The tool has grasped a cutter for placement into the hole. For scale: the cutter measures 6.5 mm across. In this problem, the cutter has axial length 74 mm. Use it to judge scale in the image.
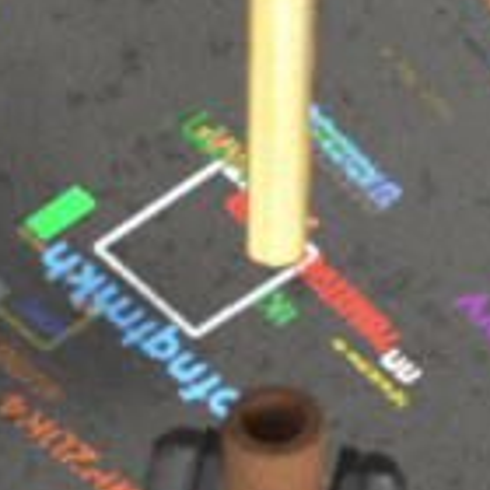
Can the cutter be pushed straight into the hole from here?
Yes. It's lined up and straight, so slide it straight in.
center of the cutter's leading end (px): (275, 248)
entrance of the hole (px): (273, 419)
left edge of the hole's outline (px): (241, 419)
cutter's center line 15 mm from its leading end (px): (278, 127)
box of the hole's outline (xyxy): [241, 395, 306, 444]
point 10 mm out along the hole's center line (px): (275, 348)
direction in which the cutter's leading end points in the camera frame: [-0.02, 0.91, 0.41]
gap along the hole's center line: 23.3 mm
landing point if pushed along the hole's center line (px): (272, 419)
